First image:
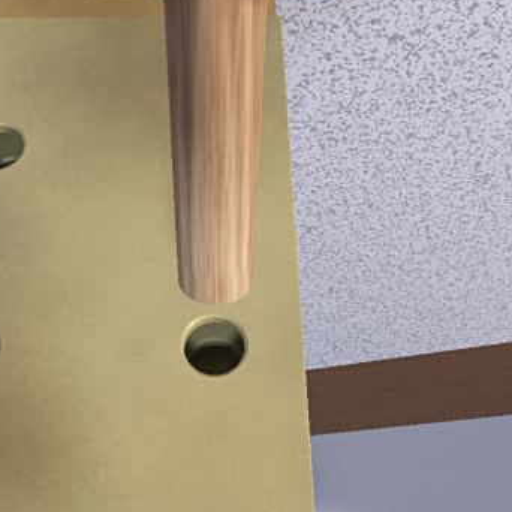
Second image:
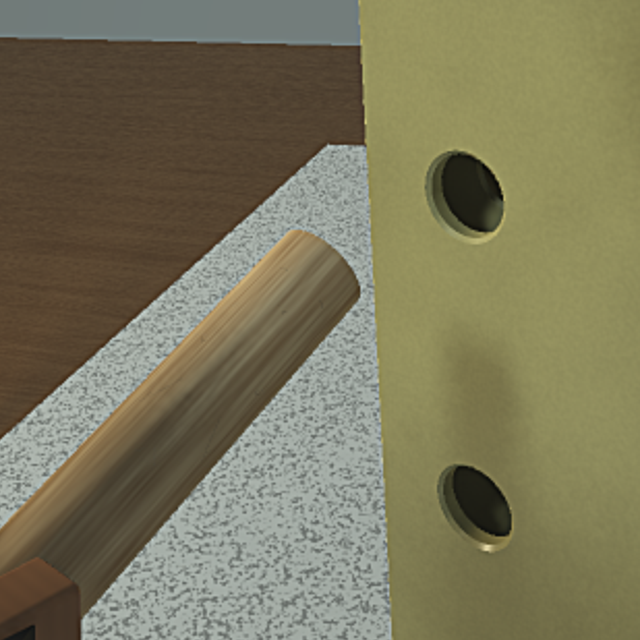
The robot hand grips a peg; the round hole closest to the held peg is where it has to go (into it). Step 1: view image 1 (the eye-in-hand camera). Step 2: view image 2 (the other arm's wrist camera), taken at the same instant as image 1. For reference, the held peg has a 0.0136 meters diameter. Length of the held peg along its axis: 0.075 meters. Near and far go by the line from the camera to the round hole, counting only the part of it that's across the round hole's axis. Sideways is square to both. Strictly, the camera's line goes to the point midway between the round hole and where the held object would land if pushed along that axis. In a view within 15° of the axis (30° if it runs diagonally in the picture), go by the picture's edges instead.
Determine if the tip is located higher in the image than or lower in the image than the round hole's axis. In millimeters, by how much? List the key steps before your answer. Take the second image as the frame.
Tip at (321, 267), round hole at (464, 197)
Gap along the axis ≈ 33.7 mm
Pushed straight in, it lands at (460, 195)
Its miss has a component of 3.0 px up in the image
Scale that way ≈ 6.32 px/mm
Offset = 3.0 / 6.32 = 0.5 mm
Answer: 0.5 mm higher

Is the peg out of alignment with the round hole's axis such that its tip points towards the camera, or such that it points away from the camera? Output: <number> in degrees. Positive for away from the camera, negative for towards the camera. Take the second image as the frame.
-13

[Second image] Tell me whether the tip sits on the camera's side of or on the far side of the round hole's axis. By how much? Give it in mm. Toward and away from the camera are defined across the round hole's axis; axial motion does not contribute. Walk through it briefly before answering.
The second image: tip at (321, 267), round hole at (464, 197)
The first image: tip at (215, 279), round hole at (214, 344)
Let g be the gap along the axis, d the offset away from the second image's camera, and s the offset downward in the second image
s ≈ -0.5 mm
In the second image it looks 22.2 mm out along the axis: 0.65 g + 0.76 d = 22.2
In the first image it looks 0.7 mm across the axis (right is positive): 0.85 d - 0.52 s = 0.7
Solving: g = 33.5 mm, d = 0.5 mm
Answer: 0.5 mm to the far side

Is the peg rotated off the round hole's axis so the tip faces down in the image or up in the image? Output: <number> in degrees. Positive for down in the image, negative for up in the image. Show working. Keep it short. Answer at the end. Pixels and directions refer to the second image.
Tip at (321, 267)
30 mm back along its center line: (174, 428)
If it were straight, that would be at (154, 353)
The difference has a component of 76.7 px down in the image
At about 8.4 px/mm, that's 76.7 / 8.4 = 9.1 mm
Its rear end leans asin(9.1 / 30) = 18° that way, so its tip points up in the image
Answer: -18
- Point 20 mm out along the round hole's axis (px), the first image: (212, 309)
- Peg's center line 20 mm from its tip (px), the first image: (215, 186)
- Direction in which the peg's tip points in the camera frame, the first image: [-0.01, 0.71, 0.70]
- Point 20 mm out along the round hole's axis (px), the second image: (386, 237)
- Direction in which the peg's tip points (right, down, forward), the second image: [0.61, -0.54, 0.57]
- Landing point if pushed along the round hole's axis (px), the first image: (217, 345)

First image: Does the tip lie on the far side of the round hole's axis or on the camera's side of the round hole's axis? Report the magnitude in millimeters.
0.1 mm to the camera's side

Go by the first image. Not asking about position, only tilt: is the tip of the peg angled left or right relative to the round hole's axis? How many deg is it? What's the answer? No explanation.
1° left
